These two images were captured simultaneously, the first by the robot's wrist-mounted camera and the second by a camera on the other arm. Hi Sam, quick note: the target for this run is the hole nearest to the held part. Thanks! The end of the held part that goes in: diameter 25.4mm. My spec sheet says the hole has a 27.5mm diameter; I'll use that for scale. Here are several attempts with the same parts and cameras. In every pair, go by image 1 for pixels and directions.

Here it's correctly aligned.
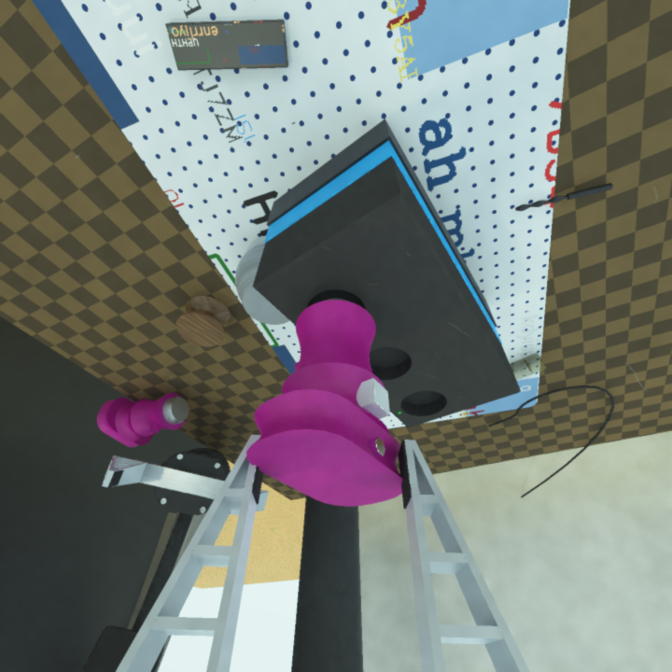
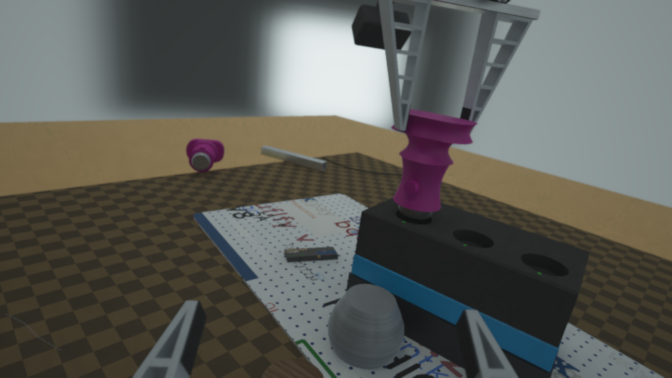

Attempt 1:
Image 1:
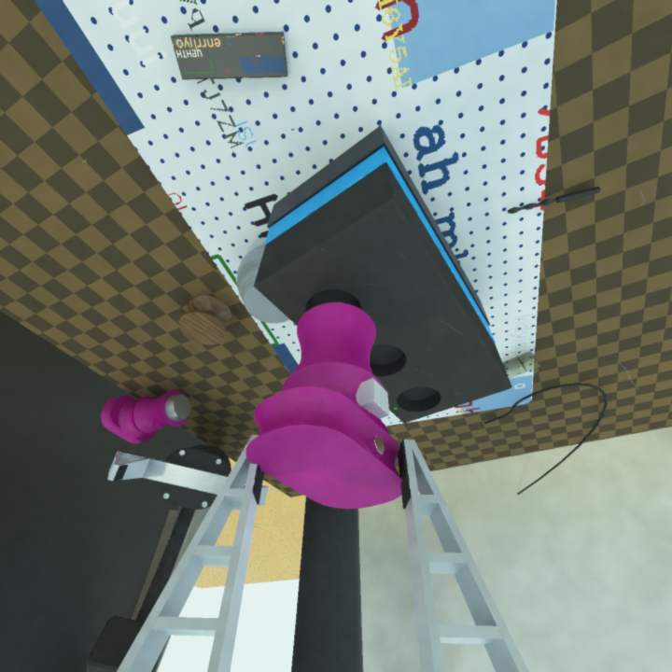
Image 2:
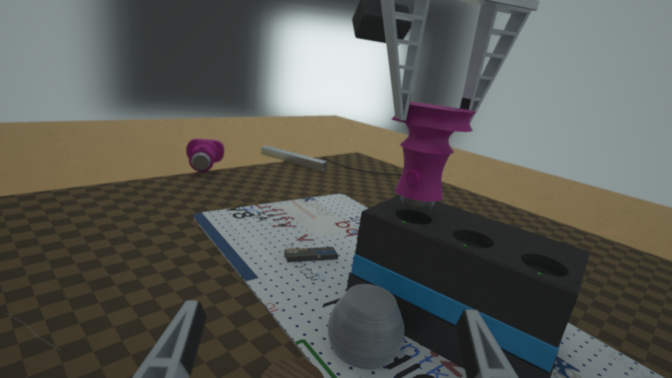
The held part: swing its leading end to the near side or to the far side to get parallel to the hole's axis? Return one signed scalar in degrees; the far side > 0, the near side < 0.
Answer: -2

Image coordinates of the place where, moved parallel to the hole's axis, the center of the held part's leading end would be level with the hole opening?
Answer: [337, 307]

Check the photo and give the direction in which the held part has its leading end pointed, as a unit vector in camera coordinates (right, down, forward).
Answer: [0.03, -0.68, 0.74]
